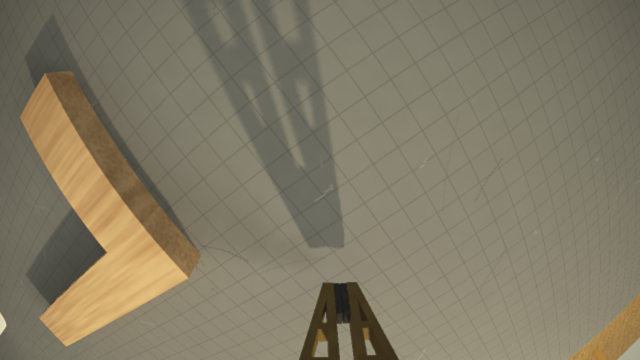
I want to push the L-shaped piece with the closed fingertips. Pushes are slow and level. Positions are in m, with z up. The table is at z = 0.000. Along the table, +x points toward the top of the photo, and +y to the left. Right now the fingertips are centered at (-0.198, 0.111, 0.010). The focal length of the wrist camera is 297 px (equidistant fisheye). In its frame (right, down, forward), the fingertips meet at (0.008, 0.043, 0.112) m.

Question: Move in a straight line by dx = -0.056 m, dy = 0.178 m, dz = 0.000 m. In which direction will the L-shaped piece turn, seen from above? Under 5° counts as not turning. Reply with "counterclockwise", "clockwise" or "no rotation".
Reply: clockwise

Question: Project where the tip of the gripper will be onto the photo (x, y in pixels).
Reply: (63, 324)

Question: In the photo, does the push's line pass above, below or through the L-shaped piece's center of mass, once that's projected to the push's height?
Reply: Below it

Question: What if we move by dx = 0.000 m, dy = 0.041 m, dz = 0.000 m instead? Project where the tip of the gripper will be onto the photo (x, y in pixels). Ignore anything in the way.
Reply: (238, 286)

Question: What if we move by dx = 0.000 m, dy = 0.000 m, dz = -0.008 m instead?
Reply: (338, 275)
